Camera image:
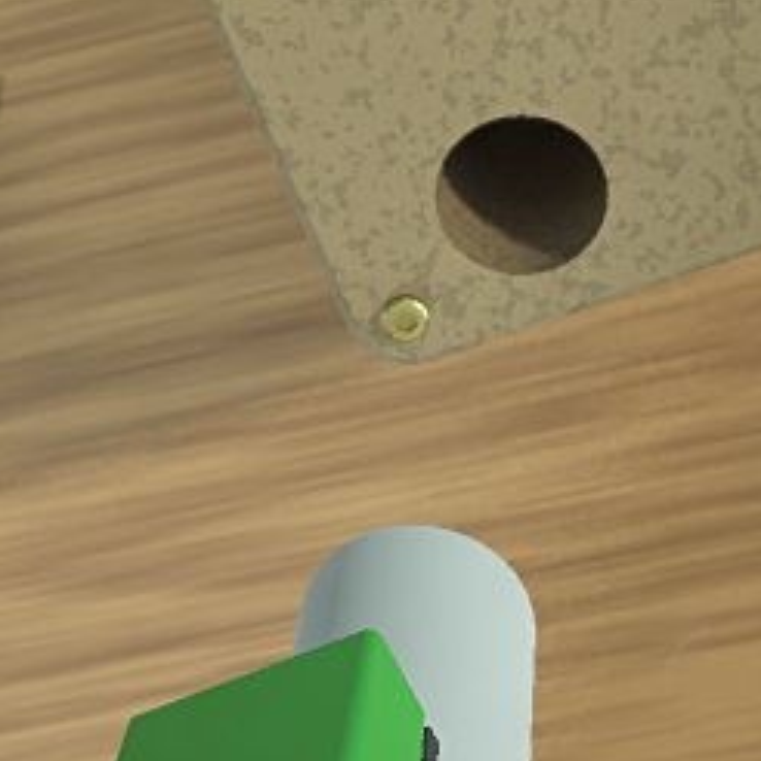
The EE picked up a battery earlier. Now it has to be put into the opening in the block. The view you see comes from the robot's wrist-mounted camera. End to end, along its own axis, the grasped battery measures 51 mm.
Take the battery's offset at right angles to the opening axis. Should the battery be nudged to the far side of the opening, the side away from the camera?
Yes
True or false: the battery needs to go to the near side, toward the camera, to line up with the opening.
False
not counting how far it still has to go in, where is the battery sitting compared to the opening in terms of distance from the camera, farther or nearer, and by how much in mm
nearer, 2 mm
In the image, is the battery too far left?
Yes
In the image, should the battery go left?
No
